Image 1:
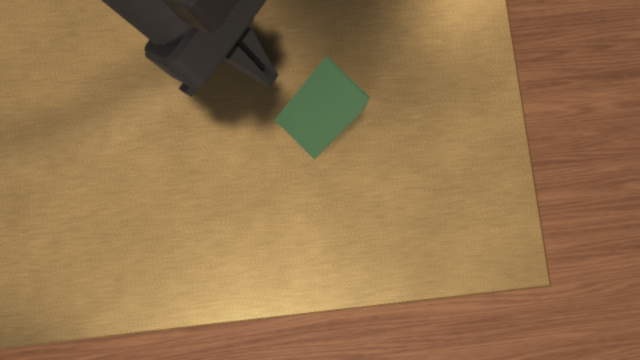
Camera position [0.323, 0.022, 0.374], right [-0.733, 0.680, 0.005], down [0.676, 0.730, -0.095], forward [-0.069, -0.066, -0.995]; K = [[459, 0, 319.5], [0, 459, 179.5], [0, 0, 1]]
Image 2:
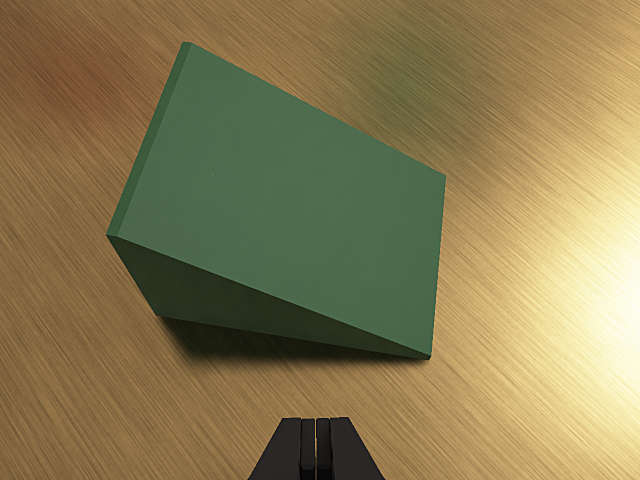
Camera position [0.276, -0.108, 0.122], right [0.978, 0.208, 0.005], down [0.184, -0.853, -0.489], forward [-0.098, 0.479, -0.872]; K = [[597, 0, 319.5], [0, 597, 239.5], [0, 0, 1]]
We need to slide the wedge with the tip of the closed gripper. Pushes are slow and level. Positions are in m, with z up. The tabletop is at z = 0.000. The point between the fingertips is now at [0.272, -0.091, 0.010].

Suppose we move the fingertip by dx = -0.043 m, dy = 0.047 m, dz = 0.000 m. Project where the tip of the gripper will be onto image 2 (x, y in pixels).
[171, 202]

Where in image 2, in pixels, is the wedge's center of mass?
[269, 211]

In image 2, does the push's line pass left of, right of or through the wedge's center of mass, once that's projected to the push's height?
Left of it

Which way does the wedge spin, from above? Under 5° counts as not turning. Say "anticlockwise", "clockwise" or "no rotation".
clockwise
